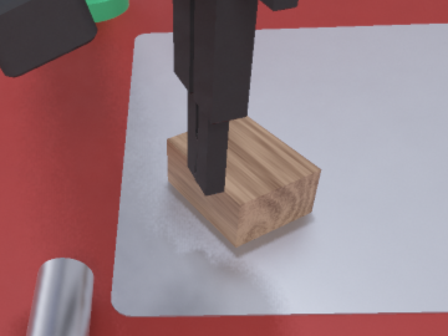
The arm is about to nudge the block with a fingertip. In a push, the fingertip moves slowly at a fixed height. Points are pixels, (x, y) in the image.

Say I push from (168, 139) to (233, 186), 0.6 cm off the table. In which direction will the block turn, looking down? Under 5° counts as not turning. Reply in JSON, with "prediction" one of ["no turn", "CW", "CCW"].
{"prediction": "no turn"}
